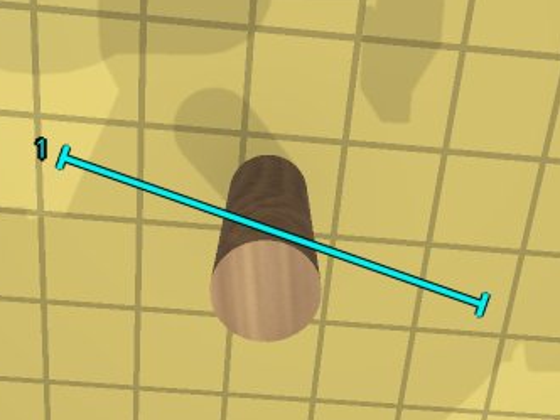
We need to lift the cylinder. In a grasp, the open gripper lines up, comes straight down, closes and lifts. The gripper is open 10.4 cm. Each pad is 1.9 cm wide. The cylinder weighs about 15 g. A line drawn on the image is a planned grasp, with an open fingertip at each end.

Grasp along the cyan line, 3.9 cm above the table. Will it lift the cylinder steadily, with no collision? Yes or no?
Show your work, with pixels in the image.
Open fingertips: (63, 157) and (482, 304)
Way in: clear.
The fingers overlap it by 2.7 cm from their tips.
Width at the pads: 2.1 cm
Once gripped, the pads press on it head-on.
Weight: about 15 g
Center of mass: (267, 233), 0.4 cm horizontally from the middle of where it's gripped
The pads can hold that.
Answer: Yes
